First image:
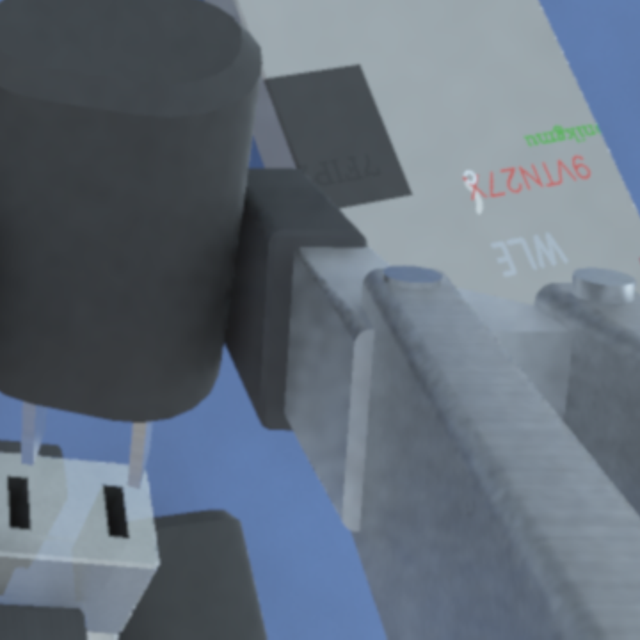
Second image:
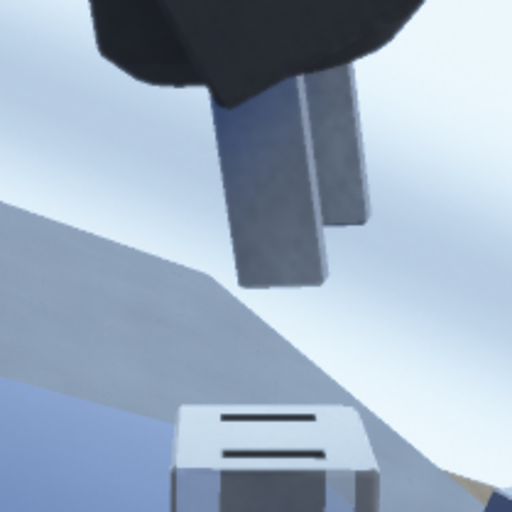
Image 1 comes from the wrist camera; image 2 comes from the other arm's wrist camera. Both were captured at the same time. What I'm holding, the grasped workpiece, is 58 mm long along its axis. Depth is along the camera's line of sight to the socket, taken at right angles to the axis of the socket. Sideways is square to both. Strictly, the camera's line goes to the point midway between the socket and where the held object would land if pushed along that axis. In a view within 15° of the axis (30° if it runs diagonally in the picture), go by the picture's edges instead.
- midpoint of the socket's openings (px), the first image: [67, 506]
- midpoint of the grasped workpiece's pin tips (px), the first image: [85, 458]
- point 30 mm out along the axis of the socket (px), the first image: [134, 360]
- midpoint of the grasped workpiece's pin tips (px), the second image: [307, 254]
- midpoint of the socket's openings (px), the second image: [270, 434]
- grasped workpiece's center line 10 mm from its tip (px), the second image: [290, 121]
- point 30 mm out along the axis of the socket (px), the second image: [278, 29]
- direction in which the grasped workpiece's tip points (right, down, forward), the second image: [0.17, 0.88, 0.44]
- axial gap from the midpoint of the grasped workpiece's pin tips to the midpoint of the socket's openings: 14.0 mm
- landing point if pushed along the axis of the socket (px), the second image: [303, 439]
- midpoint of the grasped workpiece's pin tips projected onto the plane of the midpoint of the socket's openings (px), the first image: [56, 522]
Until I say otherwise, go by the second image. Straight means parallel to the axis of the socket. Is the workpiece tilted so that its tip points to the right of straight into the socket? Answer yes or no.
yes
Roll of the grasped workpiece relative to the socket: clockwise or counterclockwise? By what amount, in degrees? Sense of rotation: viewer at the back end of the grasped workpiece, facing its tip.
clockwise, 19 degrees
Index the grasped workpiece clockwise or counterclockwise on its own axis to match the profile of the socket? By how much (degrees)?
counterclockwise, 19 degrees
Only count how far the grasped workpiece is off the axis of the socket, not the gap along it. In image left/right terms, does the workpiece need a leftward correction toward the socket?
Yes
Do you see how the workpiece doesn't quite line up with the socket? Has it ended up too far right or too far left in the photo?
It's ended up too far right.
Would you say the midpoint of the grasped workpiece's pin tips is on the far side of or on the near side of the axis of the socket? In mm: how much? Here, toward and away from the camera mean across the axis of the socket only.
near side, 1.5 mm
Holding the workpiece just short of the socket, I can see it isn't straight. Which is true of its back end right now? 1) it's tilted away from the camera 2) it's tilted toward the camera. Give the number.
2
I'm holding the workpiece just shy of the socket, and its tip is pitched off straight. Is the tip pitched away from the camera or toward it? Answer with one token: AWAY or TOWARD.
AWAY
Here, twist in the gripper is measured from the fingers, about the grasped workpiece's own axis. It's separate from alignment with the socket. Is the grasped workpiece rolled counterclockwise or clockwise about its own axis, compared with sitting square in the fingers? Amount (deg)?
clockwise, 15 degrees
